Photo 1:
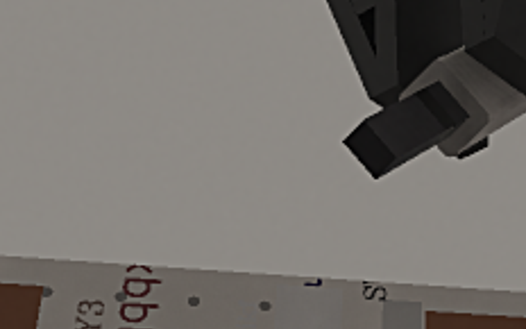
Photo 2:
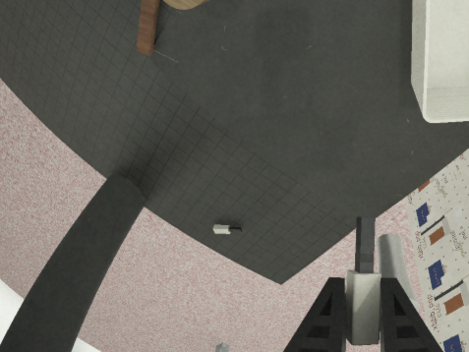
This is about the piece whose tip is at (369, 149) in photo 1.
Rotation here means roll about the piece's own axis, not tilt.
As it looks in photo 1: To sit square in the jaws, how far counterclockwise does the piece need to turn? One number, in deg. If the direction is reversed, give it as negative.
-15.8
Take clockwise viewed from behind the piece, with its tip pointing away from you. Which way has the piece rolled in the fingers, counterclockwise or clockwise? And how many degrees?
clockwise, 15.8°
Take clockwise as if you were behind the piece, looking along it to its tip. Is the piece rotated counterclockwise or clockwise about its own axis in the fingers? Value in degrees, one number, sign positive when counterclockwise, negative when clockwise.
-15.8
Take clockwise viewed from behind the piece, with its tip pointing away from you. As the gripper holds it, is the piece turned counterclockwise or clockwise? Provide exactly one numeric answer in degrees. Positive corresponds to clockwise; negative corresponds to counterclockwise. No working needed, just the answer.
15.8
